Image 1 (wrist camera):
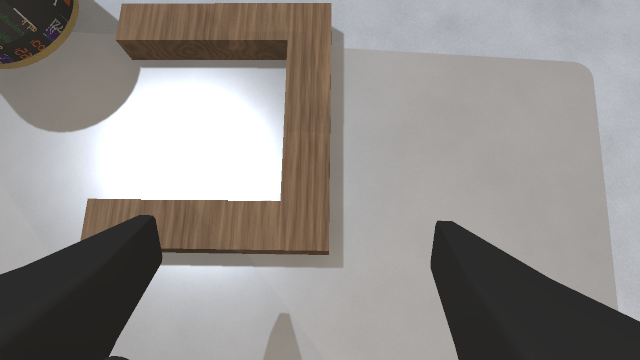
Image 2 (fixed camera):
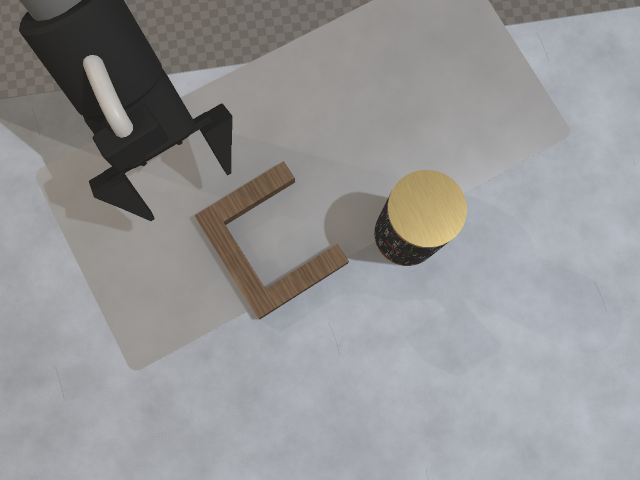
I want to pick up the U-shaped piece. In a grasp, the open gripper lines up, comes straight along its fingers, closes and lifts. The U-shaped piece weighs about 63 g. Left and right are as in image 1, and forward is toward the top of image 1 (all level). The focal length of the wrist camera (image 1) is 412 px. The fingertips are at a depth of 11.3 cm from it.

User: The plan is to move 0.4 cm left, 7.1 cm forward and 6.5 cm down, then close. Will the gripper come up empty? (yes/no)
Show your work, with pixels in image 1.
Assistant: Open fingertips: [221, 106] and [380, 108]
Their height above the table: 1.1 cm
Way in: clear.
The fingers overlap it by 1.5 cm from their tips.
Width at the pads: 2.0 cm
Once gripped, the pads press on it head-on.
Weight: about 63 g
Center of mass: [244, 123]
The pads can hold that.
Answer: no

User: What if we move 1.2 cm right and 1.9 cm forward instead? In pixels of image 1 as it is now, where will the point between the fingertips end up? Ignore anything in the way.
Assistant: [337, 174]

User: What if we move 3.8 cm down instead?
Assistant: [303, 254]

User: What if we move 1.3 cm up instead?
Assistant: [290, 233]

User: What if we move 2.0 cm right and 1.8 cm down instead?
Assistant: [364, 247]

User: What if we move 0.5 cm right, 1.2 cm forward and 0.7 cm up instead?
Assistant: [313, 190]

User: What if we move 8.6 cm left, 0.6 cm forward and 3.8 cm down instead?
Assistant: [71, 237]

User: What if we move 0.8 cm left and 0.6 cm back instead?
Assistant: [264, 264]
